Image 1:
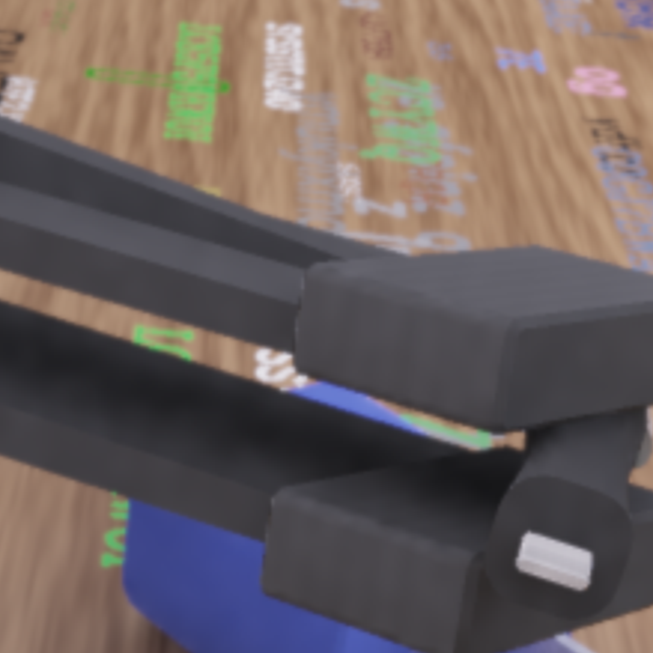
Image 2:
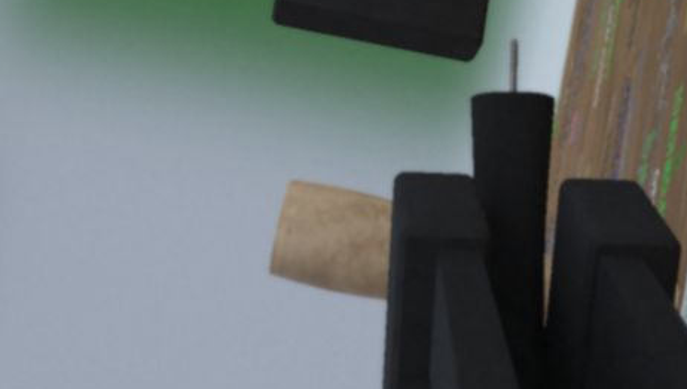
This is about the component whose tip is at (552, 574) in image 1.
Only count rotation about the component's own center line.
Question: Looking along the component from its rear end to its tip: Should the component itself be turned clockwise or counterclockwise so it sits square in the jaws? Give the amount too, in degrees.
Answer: Clockwise, 9°
